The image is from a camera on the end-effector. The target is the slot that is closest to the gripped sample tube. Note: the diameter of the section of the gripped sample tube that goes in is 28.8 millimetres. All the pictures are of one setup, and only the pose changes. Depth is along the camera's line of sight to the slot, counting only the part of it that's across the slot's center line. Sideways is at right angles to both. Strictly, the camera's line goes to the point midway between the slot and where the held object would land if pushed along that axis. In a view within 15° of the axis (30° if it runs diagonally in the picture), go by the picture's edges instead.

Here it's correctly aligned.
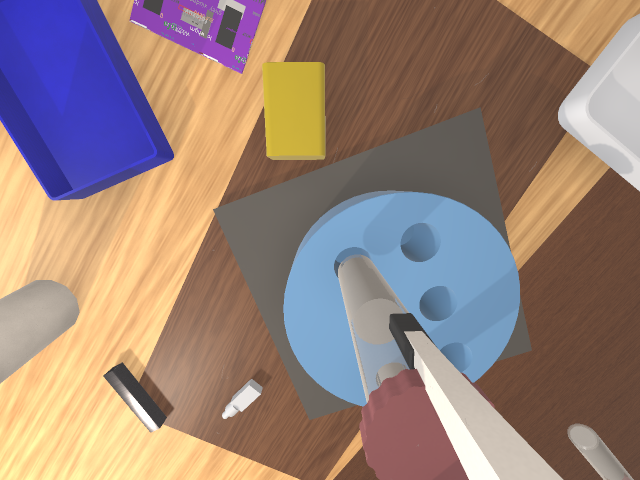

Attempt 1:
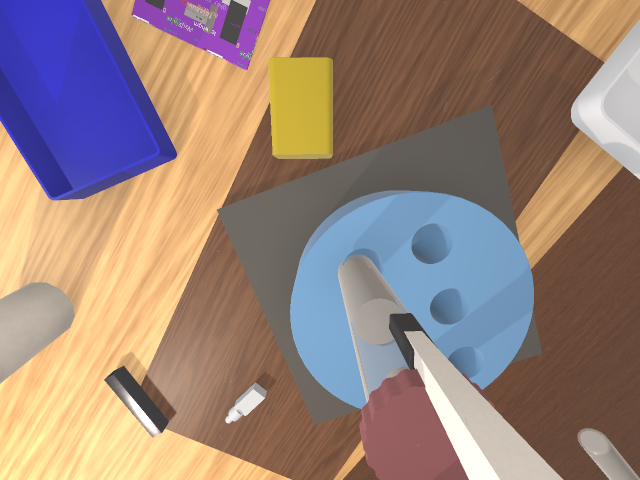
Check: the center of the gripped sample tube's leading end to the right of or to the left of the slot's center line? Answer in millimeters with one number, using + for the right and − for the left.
-5.8
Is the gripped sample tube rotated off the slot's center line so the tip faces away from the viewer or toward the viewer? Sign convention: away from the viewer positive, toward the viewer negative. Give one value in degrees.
0.0
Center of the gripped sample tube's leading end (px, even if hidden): (356, 272)
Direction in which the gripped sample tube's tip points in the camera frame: [-0.01, -0.21, 0.98]

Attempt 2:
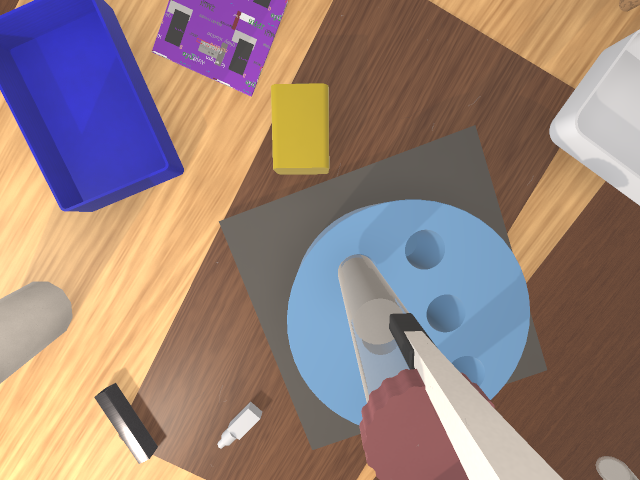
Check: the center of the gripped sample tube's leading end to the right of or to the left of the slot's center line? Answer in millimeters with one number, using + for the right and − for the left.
-3.6
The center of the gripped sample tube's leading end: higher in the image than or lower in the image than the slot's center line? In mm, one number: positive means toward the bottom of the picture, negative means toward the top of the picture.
-4.1
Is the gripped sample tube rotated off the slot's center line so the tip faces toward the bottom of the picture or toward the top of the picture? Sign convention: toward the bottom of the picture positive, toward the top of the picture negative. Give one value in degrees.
-6.5
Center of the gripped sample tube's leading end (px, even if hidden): (356, 272)
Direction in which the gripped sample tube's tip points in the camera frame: [-0.01, -0.21, 0.98]

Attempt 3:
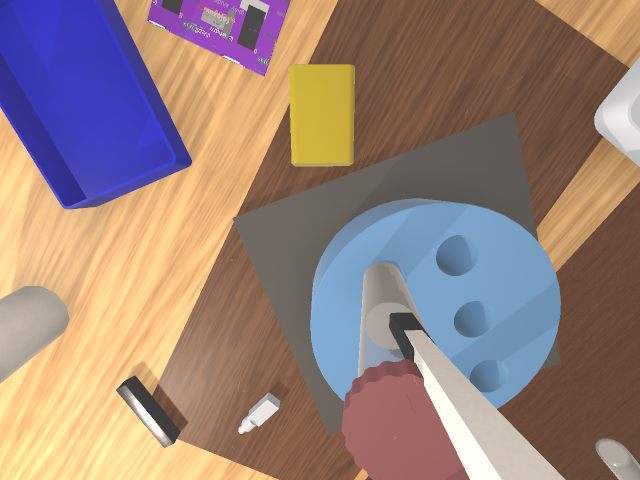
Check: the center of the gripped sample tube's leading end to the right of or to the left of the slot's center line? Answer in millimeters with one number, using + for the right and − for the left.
-3.5
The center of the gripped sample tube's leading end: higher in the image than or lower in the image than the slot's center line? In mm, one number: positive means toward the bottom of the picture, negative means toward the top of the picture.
-1.8
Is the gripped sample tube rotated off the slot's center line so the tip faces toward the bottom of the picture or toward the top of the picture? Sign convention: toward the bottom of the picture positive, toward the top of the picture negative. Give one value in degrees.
+2.8
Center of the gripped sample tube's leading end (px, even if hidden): (382, 279)
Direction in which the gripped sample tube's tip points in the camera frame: [0.19, -0.16, 0.97]

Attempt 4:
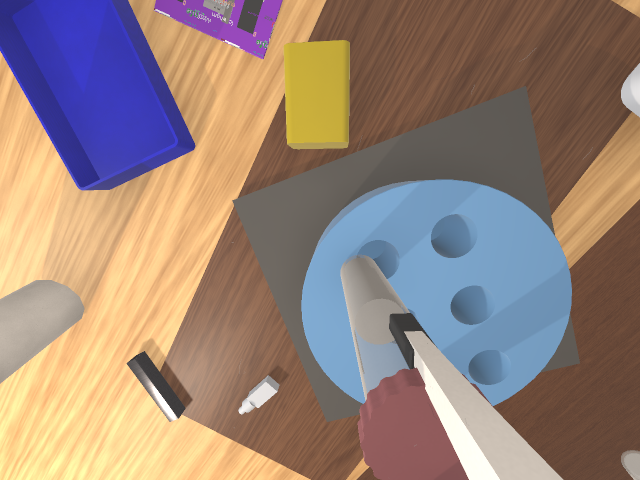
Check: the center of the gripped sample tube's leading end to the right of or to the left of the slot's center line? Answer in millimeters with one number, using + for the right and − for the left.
-16.0
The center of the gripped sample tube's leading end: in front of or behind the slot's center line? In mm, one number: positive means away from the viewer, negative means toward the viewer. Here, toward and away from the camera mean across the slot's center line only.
+3.7
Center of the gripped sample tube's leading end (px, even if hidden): (359, 272)
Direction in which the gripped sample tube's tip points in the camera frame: [0.01, -0.21, 0.98]

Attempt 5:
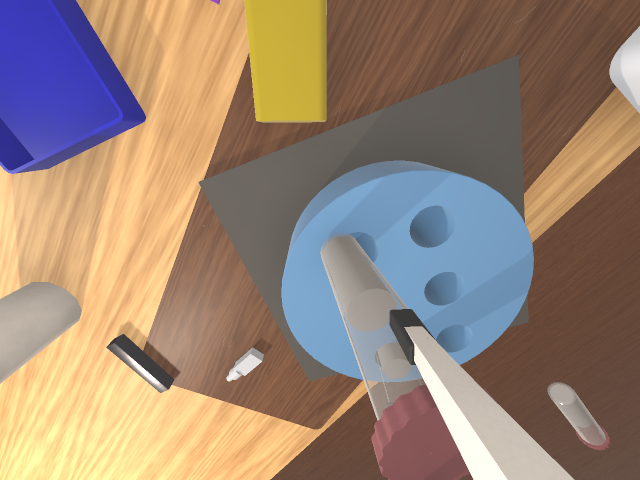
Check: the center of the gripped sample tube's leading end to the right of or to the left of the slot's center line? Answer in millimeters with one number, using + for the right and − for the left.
-12.1
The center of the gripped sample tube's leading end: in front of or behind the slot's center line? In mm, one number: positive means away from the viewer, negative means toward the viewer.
-5.7
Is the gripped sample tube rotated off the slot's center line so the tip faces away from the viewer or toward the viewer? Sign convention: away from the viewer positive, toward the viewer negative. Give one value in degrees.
+0.1
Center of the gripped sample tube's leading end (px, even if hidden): (339, 250)
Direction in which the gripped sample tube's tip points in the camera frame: [-0.14, -0.36, 0.92]

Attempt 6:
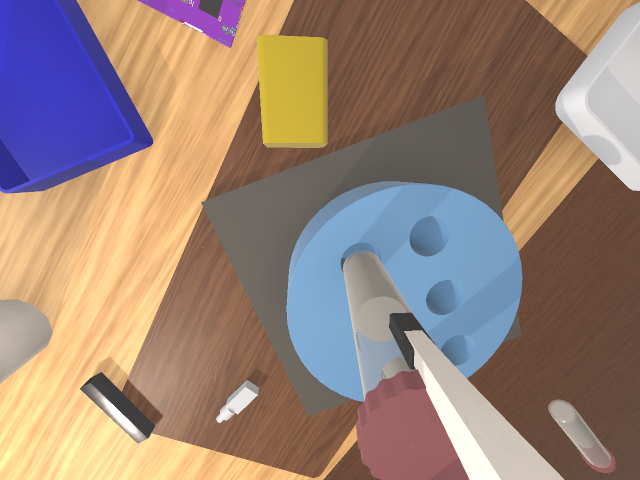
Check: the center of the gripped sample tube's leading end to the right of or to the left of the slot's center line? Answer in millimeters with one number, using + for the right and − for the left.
-0.7
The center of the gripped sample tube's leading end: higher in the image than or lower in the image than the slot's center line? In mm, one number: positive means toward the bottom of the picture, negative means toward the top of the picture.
+2.4
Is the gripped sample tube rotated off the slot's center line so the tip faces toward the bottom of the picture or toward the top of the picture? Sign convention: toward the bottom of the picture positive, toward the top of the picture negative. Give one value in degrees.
+0.8
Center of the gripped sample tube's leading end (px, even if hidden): (362, 268)
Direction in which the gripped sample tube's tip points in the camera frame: [0.03, -0.24, 0.97]

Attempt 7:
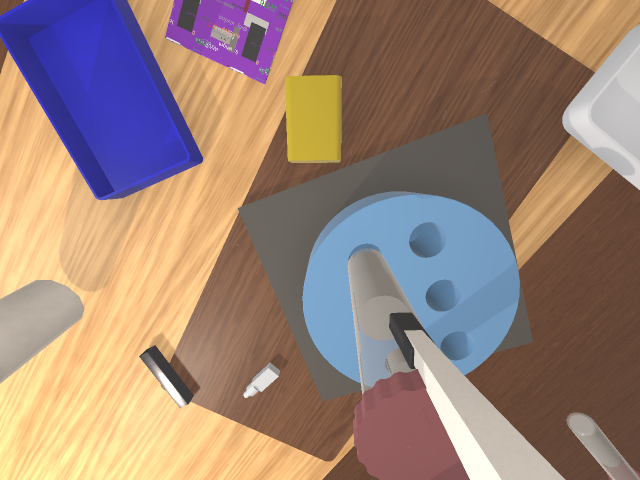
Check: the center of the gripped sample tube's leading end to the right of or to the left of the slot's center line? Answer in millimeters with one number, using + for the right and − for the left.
-1.6
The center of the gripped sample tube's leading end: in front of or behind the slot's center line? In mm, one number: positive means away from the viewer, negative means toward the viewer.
-10.0
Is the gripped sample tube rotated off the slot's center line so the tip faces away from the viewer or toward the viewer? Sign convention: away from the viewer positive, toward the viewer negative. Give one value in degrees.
-0.2
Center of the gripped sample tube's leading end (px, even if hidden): (366, 266)
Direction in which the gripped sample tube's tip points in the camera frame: [0.07, -0.26, 0.96]
